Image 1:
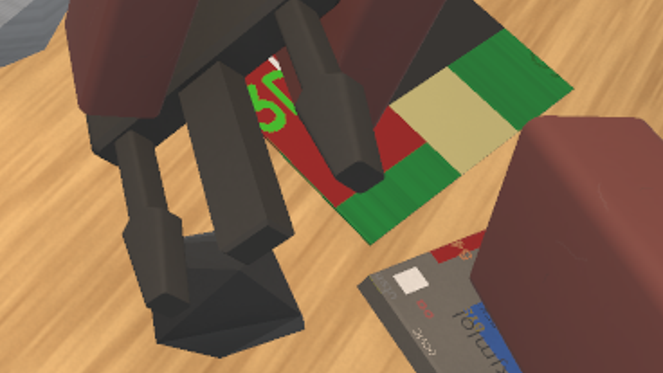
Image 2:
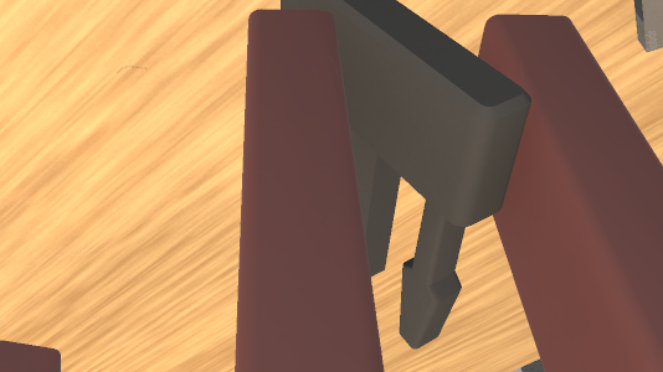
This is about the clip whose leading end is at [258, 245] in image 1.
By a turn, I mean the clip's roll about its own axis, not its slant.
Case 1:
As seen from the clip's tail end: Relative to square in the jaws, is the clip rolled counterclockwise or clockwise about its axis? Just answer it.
counterclockwise
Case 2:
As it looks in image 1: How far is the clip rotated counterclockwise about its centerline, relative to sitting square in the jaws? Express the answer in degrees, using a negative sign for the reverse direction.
-31
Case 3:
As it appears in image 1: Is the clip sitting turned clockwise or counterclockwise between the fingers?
clockwise
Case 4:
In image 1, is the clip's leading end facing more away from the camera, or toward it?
toward
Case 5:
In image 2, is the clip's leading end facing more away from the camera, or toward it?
away
